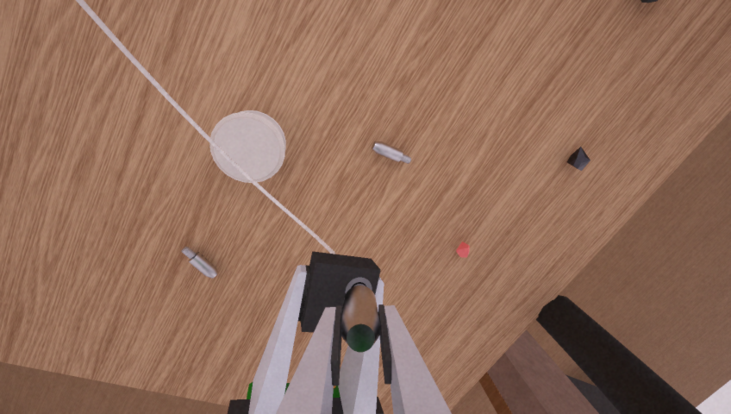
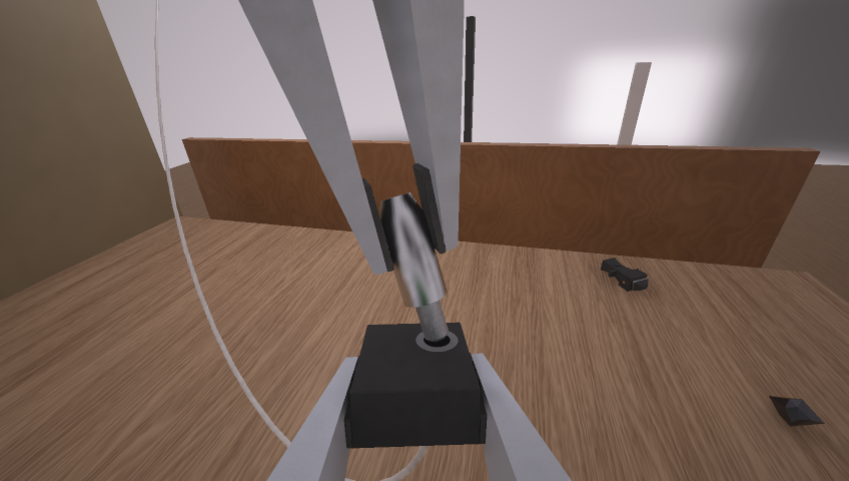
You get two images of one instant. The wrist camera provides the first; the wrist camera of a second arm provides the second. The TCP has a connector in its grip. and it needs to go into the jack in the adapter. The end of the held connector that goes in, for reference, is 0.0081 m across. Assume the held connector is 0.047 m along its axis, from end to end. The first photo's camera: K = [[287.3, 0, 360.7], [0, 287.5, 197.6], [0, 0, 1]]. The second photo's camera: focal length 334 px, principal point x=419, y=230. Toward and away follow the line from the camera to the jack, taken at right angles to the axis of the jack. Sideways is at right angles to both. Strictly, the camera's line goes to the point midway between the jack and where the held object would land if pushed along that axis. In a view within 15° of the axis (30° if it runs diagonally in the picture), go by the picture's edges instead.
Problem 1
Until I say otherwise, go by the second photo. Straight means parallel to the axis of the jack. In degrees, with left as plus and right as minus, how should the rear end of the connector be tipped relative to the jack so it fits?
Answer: -16°

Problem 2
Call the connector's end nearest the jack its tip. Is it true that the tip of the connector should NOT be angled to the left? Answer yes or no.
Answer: no

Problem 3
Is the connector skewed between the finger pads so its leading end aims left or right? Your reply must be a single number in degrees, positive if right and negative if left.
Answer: 0

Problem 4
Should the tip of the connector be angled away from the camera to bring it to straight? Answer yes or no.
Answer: yes

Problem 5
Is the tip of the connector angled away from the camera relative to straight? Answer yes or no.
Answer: no
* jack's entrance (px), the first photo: x=358, y=290
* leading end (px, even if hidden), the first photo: x=359, y=291
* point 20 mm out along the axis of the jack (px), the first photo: x=370, y=311
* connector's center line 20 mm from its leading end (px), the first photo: x=360, y=306
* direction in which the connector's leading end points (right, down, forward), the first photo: [-0.01, -0.01, 1.00]
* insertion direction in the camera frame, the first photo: [-0.26, -0.14, 0.96]
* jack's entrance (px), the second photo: x=436, y=339
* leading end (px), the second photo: x=437, y=337
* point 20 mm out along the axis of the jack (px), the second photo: x=436, y=281
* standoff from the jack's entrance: 0.9 mm
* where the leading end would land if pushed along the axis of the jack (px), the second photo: x=437, y=339
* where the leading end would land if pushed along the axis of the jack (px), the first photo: x=359, y=290

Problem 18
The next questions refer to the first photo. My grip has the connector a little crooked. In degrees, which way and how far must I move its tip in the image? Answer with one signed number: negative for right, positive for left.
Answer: 9°
